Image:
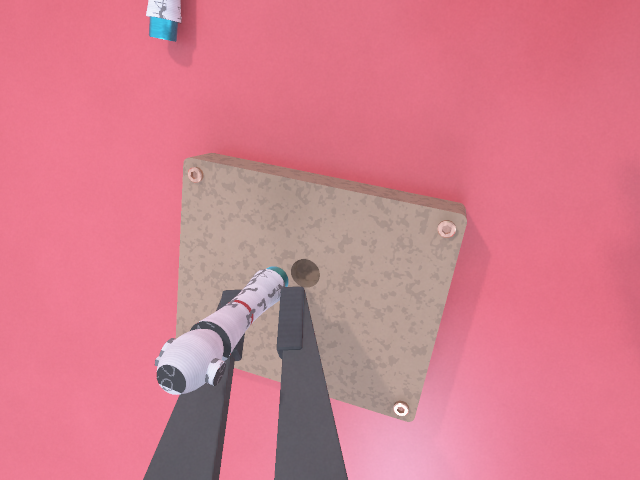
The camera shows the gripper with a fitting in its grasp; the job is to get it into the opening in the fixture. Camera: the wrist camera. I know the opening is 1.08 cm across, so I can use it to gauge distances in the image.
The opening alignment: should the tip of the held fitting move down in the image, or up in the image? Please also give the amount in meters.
down, 0.0011 m
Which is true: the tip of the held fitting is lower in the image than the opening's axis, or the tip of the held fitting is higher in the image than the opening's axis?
higher
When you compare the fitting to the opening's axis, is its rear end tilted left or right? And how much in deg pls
left, 1°
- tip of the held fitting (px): [275, 279]
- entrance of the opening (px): [305, 273]
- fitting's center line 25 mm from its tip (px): [243, 310]
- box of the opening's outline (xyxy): [290, 259, 319, 287]
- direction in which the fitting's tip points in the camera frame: [0.29, -0.28, 0.92]
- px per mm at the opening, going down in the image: 2.6
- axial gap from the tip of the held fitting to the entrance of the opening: 0.0102 m
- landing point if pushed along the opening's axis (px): [286, 268]
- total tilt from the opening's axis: 1°
